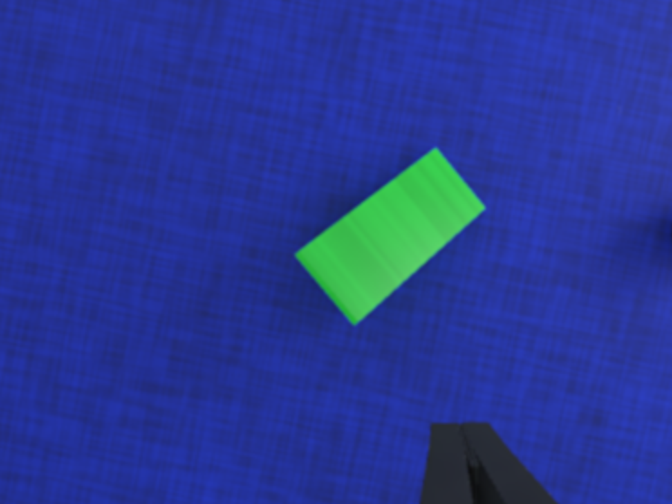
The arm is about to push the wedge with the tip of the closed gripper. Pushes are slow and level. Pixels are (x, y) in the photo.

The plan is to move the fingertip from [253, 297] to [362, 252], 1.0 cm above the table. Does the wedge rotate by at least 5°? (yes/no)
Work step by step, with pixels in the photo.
In the photo, it goes mostly right.
The center of mass is at [378, 246].
The push's line passes through the center of mass.
Pushing right, through the center of mass, slides it with almost no turn.
Answer: no
